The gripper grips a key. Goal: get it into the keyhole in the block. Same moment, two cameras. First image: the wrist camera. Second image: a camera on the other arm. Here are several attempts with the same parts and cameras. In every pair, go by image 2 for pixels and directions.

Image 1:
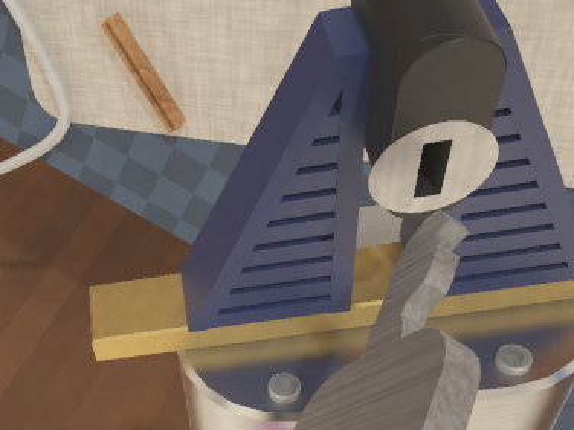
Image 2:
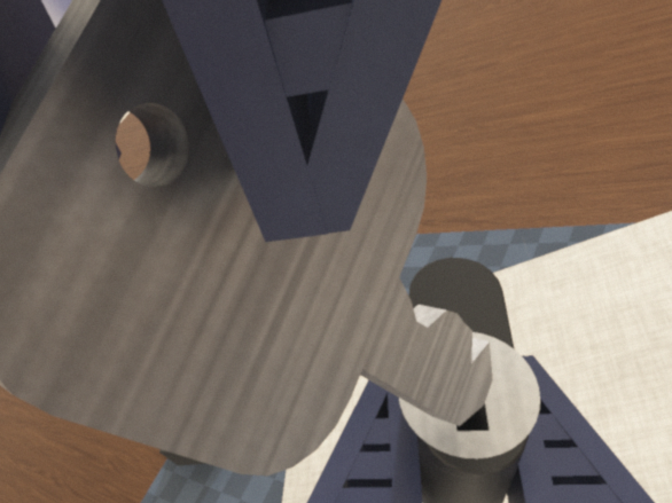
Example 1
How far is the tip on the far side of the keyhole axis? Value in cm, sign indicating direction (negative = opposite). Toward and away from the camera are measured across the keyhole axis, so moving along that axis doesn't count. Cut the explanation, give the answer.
-0.23
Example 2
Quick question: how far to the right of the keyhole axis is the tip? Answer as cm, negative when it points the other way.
0.07
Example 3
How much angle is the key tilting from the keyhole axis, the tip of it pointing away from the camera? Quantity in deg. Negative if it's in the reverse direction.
12.4
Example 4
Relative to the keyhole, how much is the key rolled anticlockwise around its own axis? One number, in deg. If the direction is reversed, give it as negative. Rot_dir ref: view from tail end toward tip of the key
-29.5
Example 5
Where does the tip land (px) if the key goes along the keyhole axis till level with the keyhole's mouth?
(470, 412)
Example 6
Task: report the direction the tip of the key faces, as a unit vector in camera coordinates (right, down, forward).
[0.61, 0.42, 0.67]

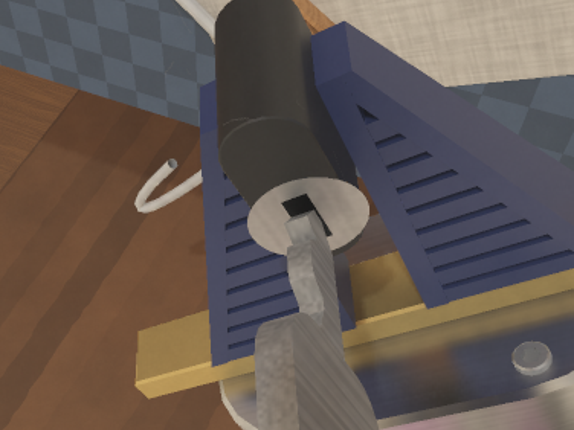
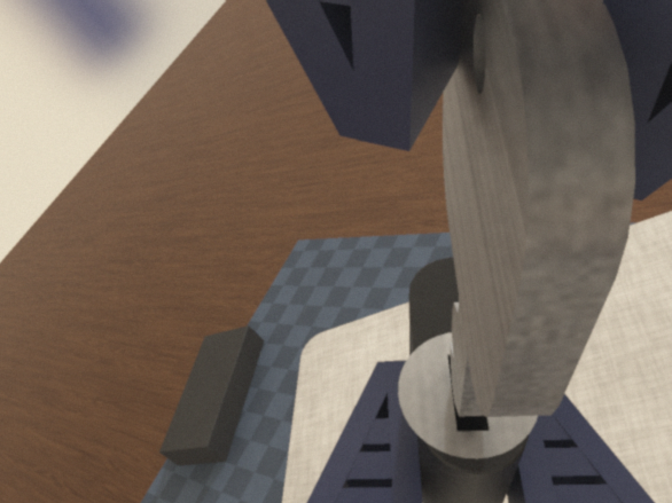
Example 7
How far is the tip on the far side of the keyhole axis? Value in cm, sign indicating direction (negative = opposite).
0.01
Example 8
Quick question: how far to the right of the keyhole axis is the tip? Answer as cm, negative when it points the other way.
-0.01
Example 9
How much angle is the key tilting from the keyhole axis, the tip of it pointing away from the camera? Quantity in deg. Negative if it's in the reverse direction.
0.0
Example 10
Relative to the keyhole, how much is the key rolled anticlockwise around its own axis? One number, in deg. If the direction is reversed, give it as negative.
0.0
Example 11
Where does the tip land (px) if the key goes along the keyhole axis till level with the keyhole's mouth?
(466, 390)
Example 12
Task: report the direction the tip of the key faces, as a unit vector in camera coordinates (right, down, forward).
[0.14, 0.58, 0.80]

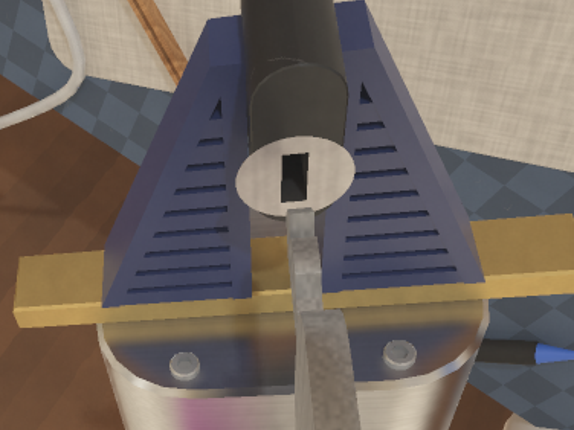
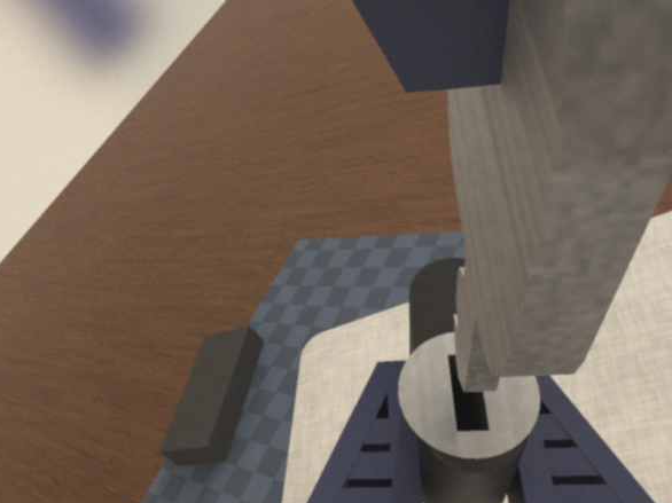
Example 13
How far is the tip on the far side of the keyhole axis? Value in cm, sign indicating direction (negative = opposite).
0.00
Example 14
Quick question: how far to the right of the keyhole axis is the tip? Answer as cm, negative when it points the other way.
0.00
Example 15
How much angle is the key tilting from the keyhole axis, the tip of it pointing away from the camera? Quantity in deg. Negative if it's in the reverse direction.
0.0
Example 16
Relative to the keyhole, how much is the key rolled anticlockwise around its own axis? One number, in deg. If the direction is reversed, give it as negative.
0.0
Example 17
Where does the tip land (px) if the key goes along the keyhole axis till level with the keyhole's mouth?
(467, 391)
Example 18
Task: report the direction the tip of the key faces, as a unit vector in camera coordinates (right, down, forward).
[0.14, 0.58, 0.80]
